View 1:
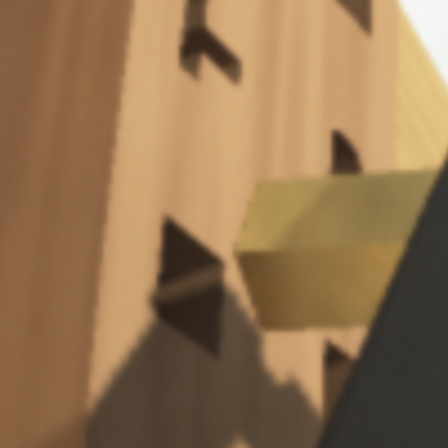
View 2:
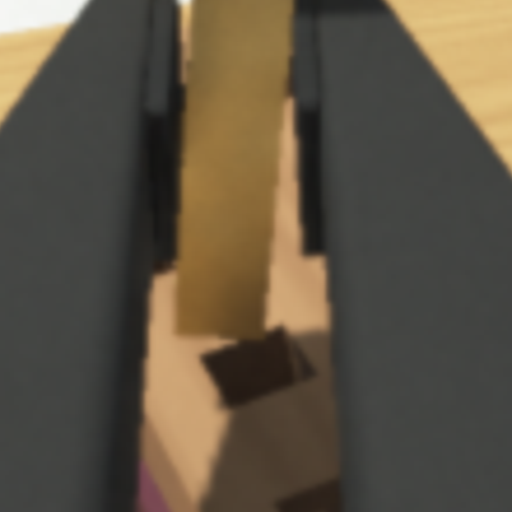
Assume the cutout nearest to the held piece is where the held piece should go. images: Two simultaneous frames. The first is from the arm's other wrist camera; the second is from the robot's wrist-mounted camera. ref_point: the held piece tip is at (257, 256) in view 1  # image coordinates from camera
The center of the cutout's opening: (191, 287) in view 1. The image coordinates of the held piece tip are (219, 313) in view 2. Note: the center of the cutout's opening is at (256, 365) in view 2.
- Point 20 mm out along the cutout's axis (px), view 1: (417, 230)
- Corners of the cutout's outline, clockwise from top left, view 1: (163, 211), (225, 261), (219, 360), (154, 314)
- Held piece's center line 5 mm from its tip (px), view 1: (320, 252)
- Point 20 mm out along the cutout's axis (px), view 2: (216, 192)
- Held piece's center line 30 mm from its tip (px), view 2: (239, 19)
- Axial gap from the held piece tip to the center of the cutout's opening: 7.6 mm
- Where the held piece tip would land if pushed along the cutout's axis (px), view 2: (234, 376)
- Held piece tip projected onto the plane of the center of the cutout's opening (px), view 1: (174, 277)

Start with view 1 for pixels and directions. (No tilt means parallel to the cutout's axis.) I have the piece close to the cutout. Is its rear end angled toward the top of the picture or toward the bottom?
Bottom

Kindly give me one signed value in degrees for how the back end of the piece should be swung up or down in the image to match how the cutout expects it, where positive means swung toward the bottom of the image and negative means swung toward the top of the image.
-10°

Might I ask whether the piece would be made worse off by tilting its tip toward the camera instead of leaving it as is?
Yes

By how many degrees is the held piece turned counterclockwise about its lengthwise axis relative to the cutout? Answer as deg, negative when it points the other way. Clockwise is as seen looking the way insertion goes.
-20

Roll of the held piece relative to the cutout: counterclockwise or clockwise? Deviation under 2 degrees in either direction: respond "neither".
Clockwise

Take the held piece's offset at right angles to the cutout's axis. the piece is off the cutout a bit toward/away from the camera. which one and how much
toward, 2.1 mm
